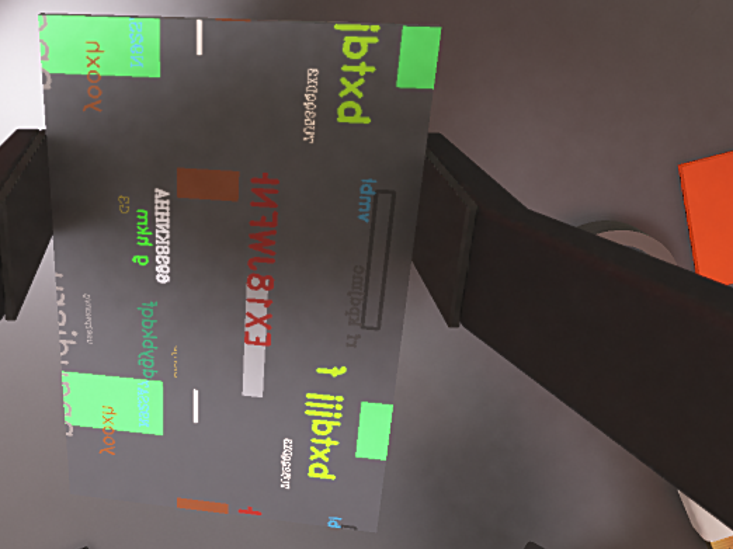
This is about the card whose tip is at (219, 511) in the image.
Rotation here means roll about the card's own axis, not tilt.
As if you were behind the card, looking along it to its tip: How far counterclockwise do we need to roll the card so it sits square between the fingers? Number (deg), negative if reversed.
8
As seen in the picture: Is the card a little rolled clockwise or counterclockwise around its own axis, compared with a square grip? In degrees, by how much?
8 degrees clockwise
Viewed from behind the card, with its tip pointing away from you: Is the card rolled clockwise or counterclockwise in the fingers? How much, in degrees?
8 degrees clockwise
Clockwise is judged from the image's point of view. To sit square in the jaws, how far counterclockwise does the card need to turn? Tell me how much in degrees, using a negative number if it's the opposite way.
8
